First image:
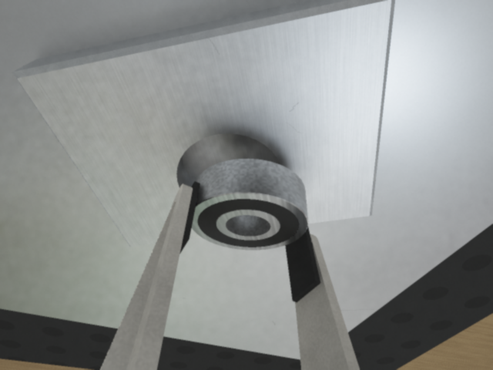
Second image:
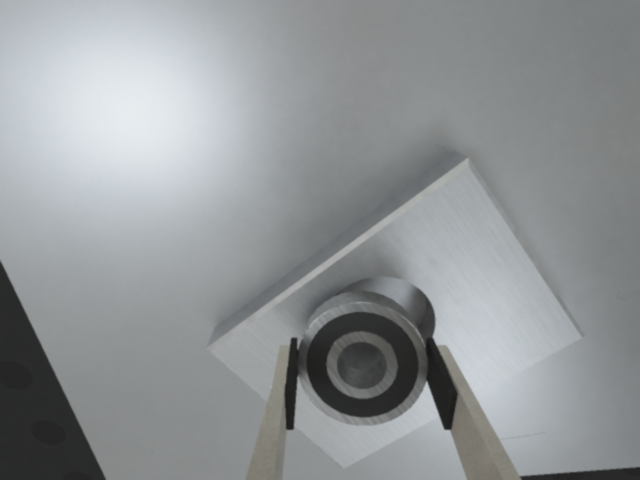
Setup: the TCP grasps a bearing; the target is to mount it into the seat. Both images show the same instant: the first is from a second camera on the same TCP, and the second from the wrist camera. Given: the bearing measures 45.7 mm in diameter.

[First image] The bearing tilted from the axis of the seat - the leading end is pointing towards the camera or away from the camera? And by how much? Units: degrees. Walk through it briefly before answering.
Leading end at (249, 194)
10 mm back along its center line: (248, 215)
If it were straight, that would be at (249, 211)
The difference has a component of 4.9 px away from the camera
At about 1.83 px/mm, that's 4.9 / 1.83 = 2.7 mm
Its tail end leans asin(2.7 / 10) = 16° that way, so its leading end points towards the camera
Answer: 16° towards
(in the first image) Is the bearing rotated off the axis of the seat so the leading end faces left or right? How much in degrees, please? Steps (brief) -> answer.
Leading end at (249, 194)
10 mm back along its center line: (248, 215)
If it were straight, that would be at (249, 211)
The difference has a component of 0.9 px left
At about 2.55 px/mm, that's 0.9 / 2.55 = 0.4 mm
Its tail end leans asin(0.4 / 10) = 2° that way, so its leading end points right
Answer: 2° right
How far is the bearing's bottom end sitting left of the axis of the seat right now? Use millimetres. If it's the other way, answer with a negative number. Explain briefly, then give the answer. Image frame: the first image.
Leading end at (249, 194), seat at (229, 180)
Gap along the axis ≈ 8.9 mm
Pushed straight in, it lands at (249, 181)
Its miss has a component of 19.4 px right
Scale that way ≈ 2.29 px/mm
Offset = 19.4 / 2.29 = 8.5 mm
Answer: -8.5
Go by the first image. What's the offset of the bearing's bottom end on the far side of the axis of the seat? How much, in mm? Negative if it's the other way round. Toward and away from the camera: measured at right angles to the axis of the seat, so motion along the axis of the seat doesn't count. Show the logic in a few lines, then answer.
The first image: leading end at (249, 194), seat at (229, 180)
The second image: leading end at (360, 348), seat at (378, 326)
Let g be the gap along the axis, d the offset away from the first image's camera, and s the offset to the right in the first image
s ≈ 8.5 mm
In the first image it looks 5.4 mm out along the axis: 0.62 g + 0.79 d - 0.04 s = 5.4
In the second image it looks 6.4 mm out along the axis: 0.59 g - 0.79 d + 0.16 s = 6.4
Solving: g = 8.9 mm, d = 0.3 mm
Answer: 0.3
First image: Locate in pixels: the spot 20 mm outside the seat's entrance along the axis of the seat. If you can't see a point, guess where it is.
(227, 212)
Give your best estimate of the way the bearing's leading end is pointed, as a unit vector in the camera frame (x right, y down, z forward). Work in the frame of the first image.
[0.04, -0.81, 0.58]
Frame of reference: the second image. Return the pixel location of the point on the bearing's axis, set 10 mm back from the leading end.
(361, 359)
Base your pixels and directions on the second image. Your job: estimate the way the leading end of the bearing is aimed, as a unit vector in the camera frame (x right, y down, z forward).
[0.09, -0.14, 0.99]
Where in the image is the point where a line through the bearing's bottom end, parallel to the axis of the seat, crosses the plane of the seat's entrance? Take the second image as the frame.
(358, 334)
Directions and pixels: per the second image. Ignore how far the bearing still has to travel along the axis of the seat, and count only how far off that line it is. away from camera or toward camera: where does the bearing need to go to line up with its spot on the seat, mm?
toward camera, 1.8 mm
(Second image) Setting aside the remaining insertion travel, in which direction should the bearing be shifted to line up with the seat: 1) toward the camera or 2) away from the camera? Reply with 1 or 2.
1
